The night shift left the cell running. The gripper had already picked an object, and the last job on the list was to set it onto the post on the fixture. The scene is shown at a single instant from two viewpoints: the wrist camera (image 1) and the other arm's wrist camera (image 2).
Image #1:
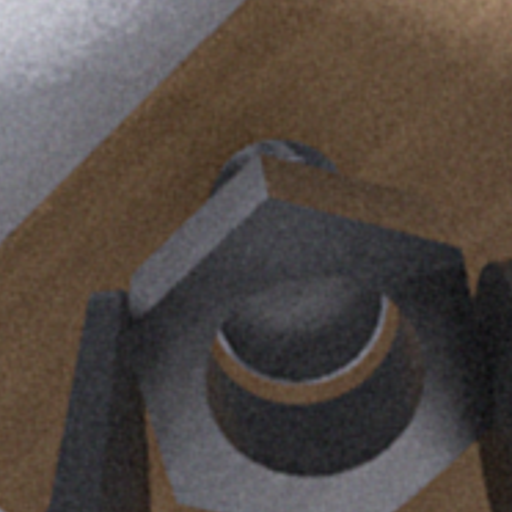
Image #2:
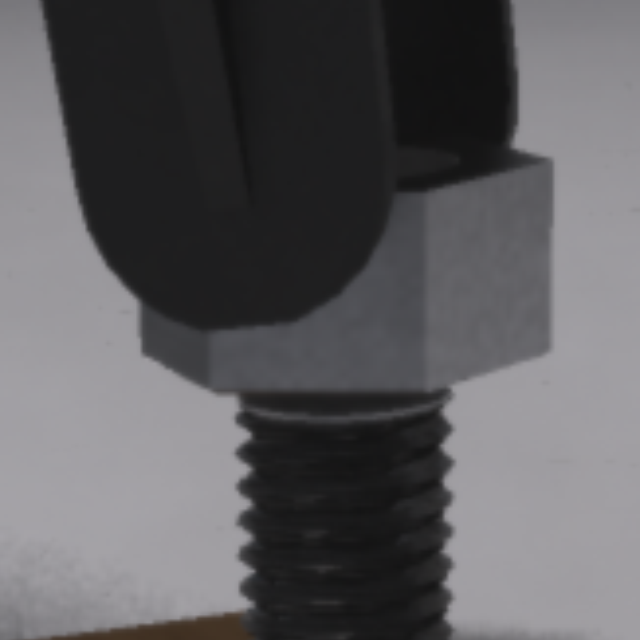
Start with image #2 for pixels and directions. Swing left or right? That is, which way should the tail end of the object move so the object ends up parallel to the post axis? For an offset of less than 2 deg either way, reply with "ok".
ok
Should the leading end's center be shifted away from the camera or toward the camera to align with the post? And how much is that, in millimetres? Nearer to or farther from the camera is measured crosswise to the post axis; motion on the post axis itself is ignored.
0.0 mm
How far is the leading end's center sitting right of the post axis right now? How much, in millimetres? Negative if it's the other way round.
0.0
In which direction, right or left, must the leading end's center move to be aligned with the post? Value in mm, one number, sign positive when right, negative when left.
0.0
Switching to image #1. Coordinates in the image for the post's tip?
[299, 306]
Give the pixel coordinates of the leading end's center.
[301, 315]
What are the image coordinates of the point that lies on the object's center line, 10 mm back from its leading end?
[311, 361]
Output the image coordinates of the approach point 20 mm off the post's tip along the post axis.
[320, 404]
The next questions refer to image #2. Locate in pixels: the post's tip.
[343, 385]
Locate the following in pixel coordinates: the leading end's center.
[342, 356]
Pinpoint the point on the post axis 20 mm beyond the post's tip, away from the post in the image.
[339, 102]
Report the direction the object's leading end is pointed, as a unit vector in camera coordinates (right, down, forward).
[0.06, 0.93, 0.37]
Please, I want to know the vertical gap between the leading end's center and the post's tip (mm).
2.2
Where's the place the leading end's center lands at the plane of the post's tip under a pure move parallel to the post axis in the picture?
[343, 385]
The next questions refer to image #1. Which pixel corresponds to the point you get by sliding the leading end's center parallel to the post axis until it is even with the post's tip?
[299, 306]
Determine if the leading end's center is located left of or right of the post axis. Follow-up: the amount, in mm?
0.0 mm
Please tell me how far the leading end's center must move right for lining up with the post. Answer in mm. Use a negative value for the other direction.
0.0
